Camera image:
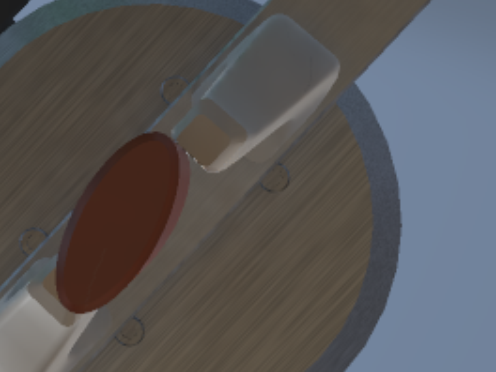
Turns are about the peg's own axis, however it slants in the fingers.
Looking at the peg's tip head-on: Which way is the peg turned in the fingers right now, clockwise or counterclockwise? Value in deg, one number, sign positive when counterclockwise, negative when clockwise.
14
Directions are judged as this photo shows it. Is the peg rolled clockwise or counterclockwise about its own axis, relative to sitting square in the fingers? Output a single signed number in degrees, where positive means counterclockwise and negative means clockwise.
14
